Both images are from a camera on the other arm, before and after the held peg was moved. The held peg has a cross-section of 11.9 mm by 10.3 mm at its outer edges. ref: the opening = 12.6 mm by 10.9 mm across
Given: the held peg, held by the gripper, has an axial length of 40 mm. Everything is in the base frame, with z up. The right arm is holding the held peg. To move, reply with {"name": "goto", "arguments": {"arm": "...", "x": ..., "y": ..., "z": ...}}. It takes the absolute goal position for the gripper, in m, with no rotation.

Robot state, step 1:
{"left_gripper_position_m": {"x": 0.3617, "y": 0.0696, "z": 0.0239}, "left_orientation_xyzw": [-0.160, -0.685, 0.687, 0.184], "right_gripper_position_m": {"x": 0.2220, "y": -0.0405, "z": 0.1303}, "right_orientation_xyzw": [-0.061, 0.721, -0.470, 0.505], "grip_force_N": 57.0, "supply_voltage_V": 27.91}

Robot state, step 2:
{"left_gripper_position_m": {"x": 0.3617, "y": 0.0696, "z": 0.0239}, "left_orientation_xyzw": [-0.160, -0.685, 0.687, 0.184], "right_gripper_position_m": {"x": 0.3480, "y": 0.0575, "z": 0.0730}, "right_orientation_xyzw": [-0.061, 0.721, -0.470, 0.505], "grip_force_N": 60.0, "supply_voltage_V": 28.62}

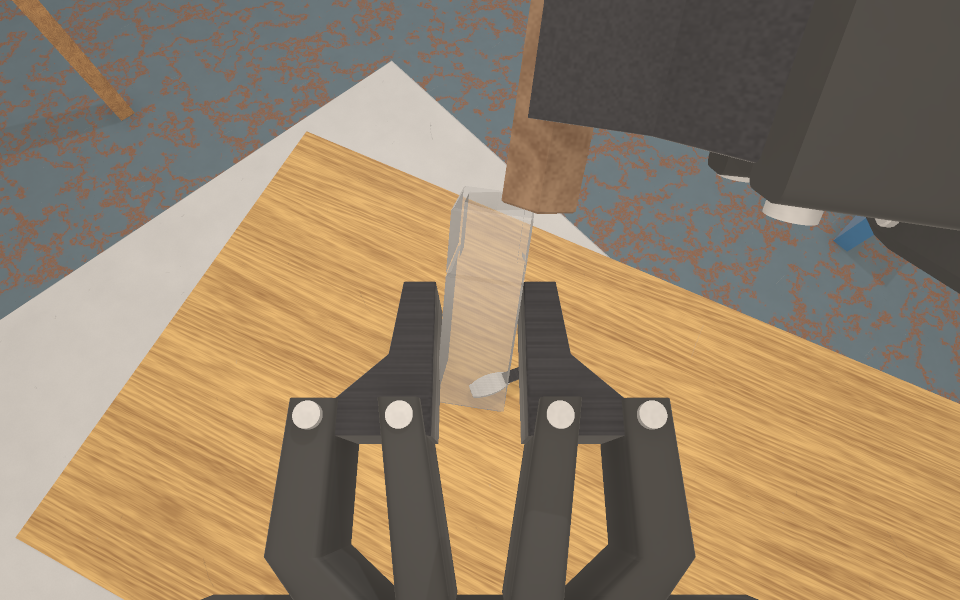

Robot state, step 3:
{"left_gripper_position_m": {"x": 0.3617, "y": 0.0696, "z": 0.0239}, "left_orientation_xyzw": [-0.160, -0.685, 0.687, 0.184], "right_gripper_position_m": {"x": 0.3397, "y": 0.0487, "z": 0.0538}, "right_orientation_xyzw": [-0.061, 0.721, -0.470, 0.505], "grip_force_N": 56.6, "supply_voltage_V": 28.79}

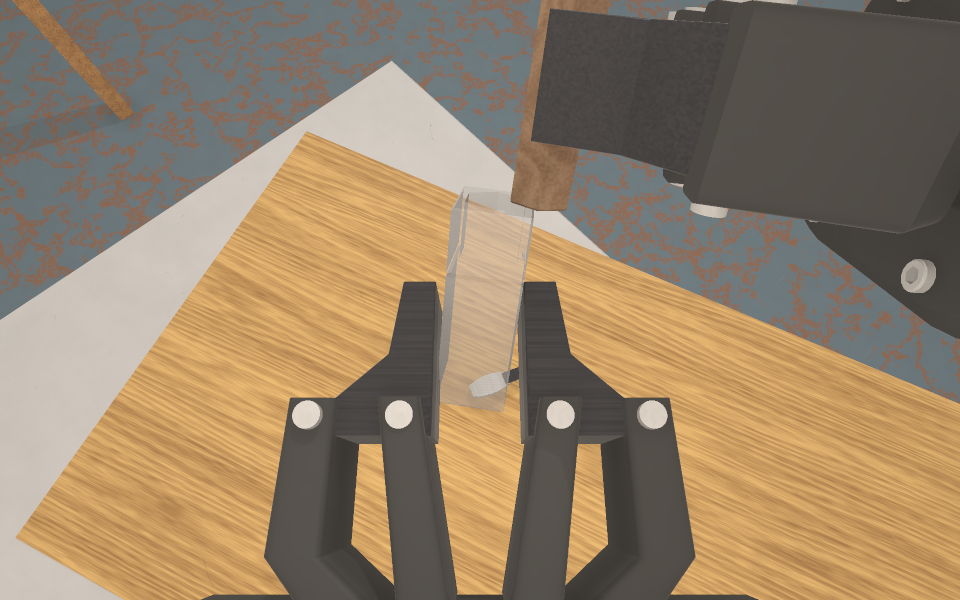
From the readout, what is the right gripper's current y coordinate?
0.0487
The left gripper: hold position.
{"name": "goto", "arguments": {"arm": "left", "x": 0.3617, "y": 0.0696, "z": 0.0239}}
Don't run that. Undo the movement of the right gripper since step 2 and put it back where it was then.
{"name": "goto", "arguments": {"arm": "right", "x": 0.3480, "y": 0.0575, "z": 0.0730}}
